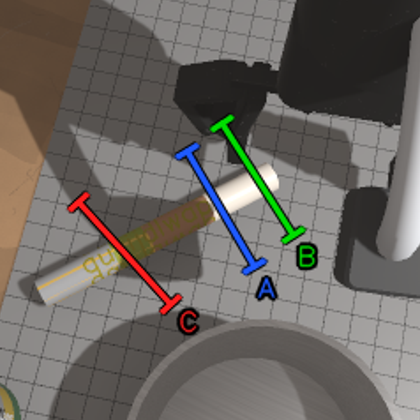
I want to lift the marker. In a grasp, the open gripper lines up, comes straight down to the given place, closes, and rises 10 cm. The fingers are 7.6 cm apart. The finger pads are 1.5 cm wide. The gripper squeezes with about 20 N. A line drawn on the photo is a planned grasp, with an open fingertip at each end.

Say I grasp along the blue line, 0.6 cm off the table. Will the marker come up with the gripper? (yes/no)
yes
